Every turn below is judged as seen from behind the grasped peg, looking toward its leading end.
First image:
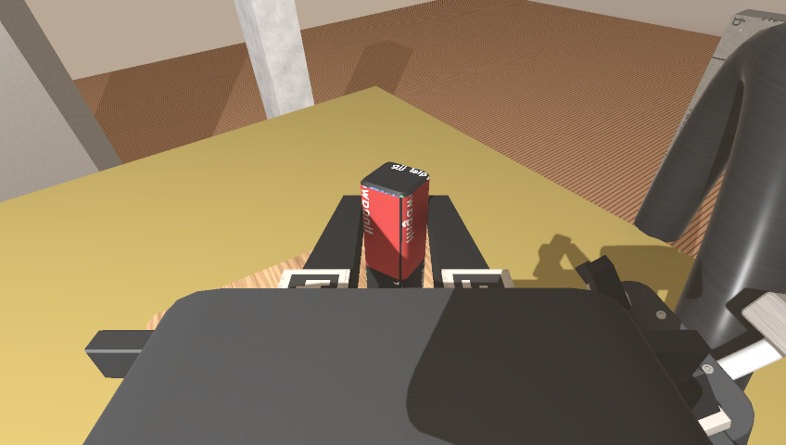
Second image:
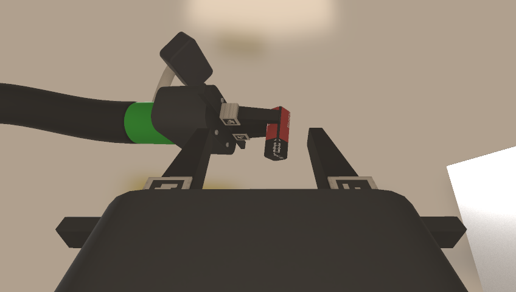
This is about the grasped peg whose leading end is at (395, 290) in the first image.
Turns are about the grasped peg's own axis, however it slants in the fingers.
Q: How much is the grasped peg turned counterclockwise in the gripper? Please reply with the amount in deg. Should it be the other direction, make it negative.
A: -32

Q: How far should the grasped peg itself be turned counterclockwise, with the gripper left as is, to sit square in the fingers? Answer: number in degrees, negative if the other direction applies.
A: +32
